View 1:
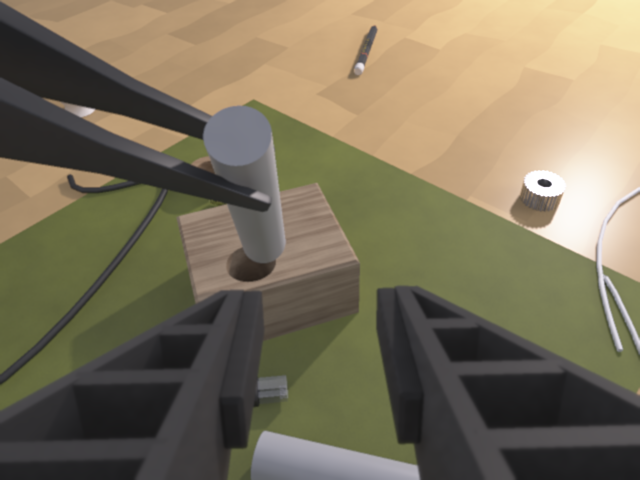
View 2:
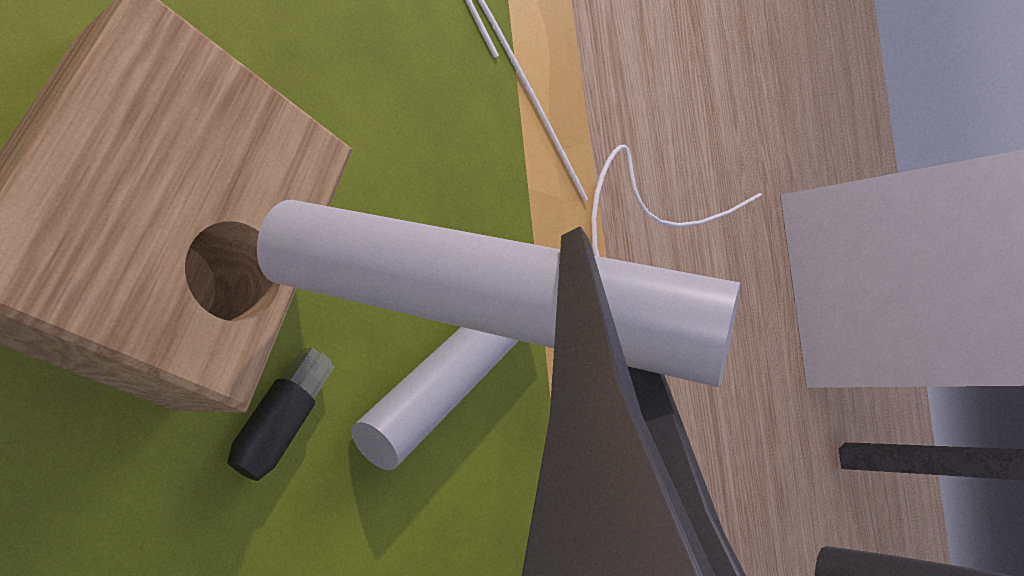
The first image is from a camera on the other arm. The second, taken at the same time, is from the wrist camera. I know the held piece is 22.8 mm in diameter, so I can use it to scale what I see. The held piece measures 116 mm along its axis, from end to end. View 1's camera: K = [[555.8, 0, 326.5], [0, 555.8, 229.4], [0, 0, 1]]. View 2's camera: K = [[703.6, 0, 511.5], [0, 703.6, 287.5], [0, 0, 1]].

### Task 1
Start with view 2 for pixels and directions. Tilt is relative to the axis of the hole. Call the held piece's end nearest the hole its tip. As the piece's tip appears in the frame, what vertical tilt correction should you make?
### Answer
Tip tilted down
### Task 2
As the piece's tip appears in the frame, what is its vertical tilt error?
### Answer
Tip tilted up
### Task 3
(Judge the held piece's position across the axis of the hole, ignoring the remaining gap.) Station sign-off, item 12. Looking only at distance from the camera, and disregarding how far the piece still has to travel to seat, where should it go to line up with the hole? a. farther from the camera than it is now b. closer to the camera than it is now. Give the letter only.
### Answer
b
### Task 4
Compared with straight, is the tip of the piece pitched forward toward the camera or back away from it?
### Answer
The tip is pitched forward toward the camera.
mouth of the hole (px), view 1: [251, 263]
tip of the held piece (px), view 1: [264, 242]
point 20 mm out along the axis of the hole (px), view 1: [246, 237]
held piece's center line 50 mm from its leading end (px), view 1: [255, 207]
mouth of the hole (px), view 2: [235, 271]
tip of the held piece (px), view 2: [286, 241]
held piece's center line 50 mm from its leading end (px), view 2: [453, 277]
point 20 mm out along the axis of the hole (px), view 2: [274, 262]
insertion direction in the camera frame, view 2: [-0.75, 0.10, 0.65]
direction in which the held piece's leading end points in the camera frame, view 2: [-0.92, -0.19, 0.34]
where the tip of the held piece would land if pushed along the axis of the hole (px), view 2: [255, 250]
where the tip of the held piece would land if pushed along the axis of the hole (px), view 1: [267, 262]
